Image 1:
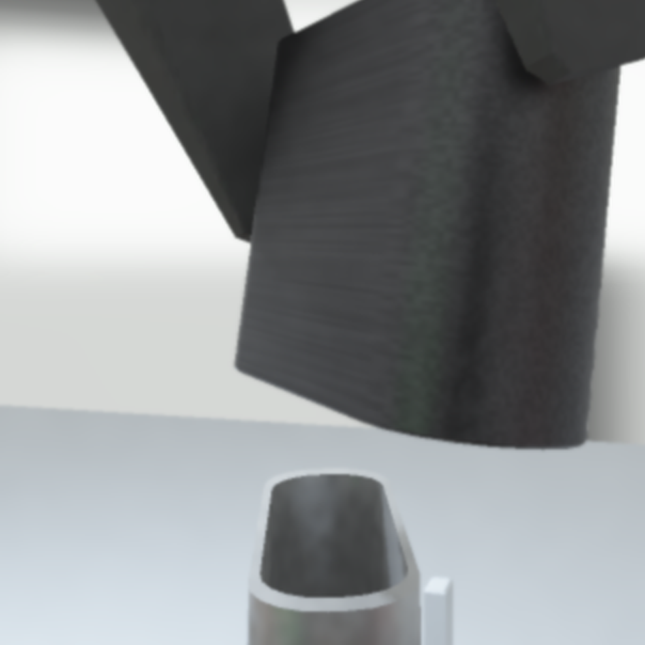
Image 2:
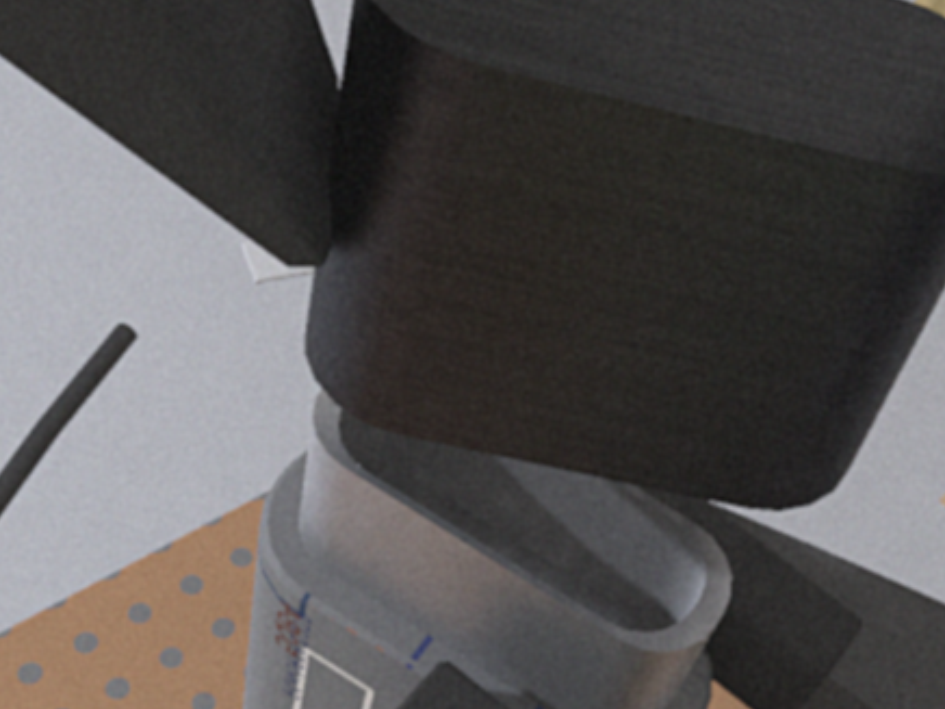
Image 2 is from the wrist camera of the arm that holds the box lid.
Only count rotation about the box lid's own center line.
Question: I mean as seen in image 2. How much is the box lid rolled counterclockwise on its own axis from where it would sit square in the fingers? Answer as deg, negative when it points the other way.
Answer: -3.3
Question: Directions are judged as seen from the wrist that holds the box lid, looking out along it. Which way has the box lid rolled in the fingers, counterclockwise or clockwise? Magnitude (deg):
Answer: 3.3 degrees clockwise
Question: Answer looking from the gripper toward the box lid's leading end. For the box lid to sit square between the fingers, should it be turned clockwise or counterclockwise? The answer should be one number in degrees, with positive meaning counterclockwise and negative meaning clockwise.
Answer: 3.3
